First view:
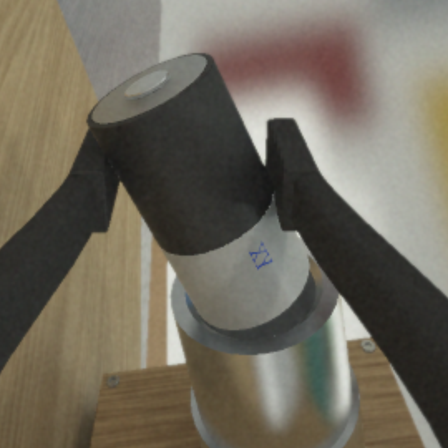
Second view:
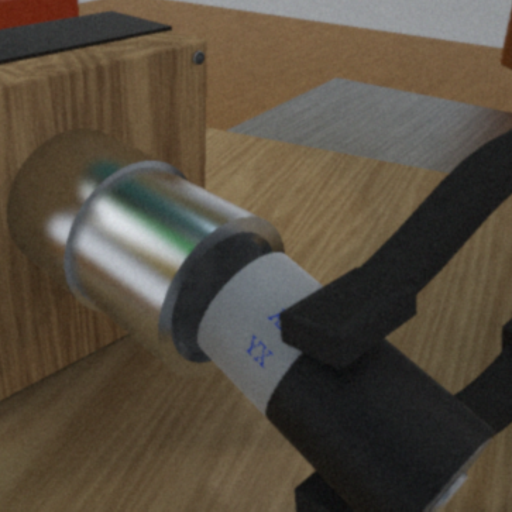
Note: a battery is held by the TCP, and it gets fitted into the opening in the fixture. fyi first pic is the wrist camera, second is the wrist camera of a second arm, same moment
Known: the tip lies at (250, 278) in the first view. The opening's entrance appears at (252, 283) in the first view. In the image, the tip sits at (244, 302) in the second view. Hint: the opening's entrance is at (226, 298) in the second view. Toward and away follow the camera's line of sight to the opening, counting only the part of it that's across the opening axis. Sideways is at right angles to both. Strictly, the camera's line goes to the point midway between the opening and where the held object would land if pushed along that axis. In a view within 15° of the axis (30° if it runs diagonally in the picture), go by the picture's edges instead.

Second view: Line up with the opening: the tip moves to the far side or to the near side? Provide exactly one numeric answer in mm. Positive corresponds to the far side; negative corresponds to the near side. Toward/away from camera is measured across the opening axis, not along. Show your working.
The second view: tip at (244, 302), opening at (226, 298)
The first view: tip at (250, 278), opening at (252, 283)
Let g be the gap along the axis, d the offset away from the second view's camera, and s the offset downward in the second view
s ≈ -1.8 mm
In the second view it looks 4.5 mm out along the axis: 0.82 g + 0.57 d = 4.5
In the first view it looks 1.3 mm out along the axis: 0.74 g - 0.46 d + 0.49 s = 1.3
Solving: g = 4.1 mm, d = 1.9 mm
So: -1.9
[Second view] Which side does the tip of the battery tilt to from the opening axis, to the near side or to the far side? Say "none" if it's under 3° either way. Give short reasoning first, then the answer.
If it were straight, the battery would be seen about 57° from end-on
It's seen about 67° from end-on
Its rear end leans 67 - 57 = 10° to the far side, so its tip points to the near side
So: Near side
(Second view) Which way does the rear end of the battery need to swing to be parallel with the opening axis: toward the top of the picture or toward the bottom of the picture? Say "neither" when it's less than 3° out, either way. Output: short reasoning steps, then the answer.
Tip at (244, 302)
50 mm back along its center line: (402, 450)
If it were straight, that would be at (416, 412)
The difference has a component of 40.8 px toward the bottom of the picture
At about 4.74 px/mm, that's 40.8 / 4.74 = 8.6 mm
Its rear end leans asin(8.6 / 50) = 10° that way, so its tip points toward the top of the picture
So: Up
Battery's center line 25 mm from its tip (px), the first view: (212, 206)
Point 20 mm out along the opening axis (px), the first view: (241, 223)
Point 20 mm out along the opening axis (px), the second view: (283, 336)
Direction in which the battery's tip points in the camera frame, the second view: [-0.62, -0.53, 0.57]
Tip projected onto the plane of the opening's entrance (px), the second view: (233, 294)
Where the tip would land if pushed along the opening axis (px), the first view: (252, 290)
